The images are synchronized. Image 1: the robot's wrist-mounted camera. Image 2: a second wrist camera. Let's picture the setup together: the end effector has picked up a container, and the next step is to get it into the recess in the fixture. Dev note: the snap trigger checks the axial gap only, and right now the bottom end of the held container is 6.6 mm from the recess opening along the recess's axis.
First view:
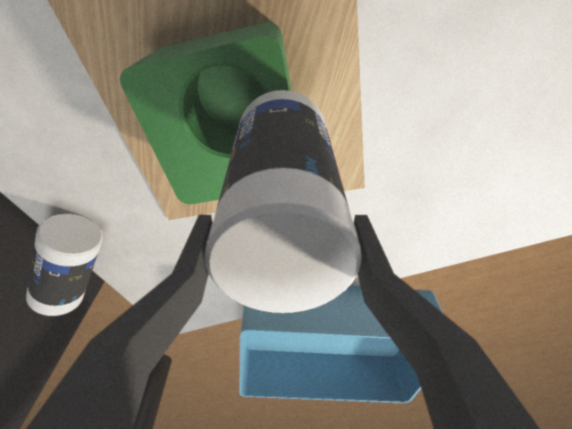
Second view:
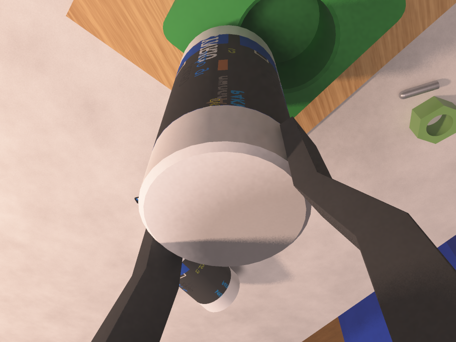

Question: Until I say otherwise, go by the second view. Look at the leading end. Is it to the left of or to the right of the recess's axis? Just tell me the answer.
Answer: Left

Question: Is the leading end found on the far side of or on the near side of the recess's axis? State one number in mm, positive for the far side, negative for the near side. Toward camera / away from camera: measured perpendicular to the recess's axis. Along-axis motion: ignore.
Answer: 6

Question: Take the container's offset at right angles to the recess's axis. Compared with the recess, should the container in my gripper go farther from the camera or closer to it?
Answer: It should go closer to the camera.
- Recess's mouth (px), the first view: [227, 115]
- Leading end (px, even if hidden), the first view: [282, 134]
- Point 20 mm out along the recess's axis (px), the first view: [222, 127]
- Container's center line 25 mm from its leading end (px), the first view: [282, 152]
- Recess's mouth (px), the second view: [286, 45]
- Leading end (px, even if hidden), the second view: [227, 74]
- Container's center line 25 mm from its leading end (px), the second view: [227, 93]
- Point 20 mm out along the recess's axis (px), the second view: [291, 58]
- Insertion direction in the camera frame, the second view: [0.00, -0.63, 0.78]
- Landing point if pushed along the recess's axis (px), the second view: [227, 69]
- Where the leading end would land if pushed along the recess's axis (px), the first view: [282, 130]

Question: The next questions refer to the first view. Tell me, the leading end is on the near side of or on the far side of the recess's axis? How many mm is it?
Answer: 2 mm to the far side
